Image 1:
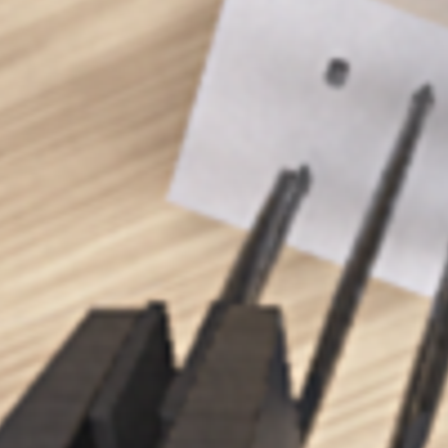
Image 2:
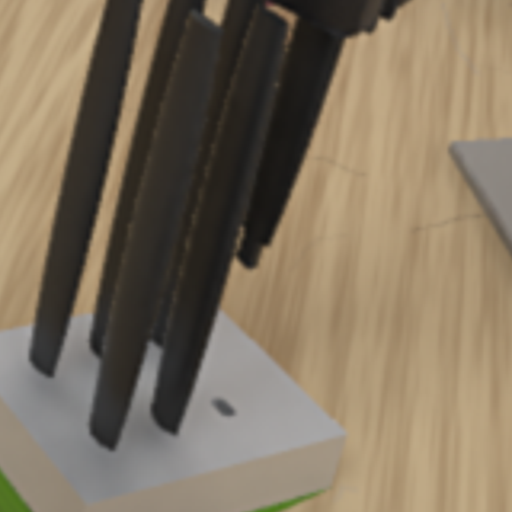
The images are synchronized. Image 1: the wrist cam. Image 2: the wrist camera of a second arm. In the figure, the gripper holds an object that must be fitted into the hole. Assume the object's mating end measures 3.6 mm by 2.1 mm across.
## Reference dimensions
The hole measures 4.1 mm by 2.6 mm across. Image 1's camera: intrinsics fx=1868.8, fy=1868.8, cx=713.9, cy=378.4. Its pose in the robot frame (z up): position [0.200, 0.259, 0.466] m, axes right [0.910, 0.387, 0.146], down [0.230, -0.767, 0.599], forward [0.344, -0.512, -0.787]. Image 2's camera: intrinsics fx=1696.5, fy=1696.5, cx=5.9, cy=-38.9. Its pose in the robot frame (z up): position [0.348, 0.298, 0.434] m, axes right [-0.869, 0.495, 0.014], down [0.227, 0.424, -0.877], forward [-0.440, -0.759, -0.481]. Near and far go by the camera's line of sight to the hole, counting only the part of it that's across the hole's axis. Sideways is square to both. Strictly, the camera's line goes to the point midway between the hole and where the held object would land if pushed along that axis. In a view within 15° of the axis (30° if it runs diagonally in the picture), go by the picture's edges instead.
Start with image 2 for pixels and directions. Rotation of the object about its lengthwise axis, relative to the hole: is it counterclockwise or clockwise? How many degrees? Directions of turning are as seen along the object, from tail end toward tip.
Unclear from this view: probably between 5° clockwise and 32° counterclockwise. A closer look or another angle would help.
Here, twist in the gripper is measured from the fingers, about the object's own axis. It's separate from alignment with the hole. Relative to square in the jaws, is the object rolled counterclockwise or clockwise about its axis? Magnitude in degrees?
Unclear from this view: probably between 49° clockwise and 11° clockwise. I'd look again from closer, or from another side.
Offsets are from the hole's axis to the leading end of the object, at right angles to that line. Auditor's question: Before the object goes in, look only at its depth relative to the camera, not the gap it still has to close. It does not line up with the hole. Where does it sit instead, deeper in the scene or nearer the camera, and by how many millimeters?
Deeper in the scene, 2.6 mm
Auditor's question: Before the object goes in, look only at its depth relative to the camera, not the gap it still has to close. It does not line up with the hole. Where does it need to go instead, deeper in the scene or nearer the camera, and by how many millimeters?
Nearer the camera, 2.6 mm
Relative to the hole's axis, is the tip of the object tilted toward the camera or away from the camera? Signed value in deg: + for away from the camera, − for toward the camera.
4
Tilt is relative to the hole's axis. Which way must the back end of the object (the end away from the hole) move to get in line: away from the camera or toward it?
Away from the camera
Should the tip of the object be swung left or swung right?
It should be swung right.
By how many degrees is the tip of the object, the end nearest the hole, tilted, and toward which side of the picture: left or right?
2° to the left
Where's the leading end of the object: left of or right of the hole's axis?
Left
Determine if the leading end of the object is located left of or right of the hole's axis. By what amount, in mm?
Left, 2.4 mm
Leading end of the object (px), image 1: (285, 182)
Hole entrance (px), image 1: (336, 73)
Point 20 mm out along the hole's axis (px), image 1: (301, 146)
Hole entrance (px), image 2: (223, 407)
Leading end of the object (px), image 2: (246, 262)
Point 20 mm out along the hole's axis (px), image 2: (255, 292)
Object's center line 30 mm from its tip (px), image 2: (303, 82)
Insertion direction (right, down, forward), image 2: [-0.18, 0.90, 0.39]
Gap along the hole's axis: 22.7 mm
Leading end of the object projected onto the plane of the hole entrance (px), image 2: (209, 391)
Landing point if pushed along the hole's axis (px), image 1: (326, 97)
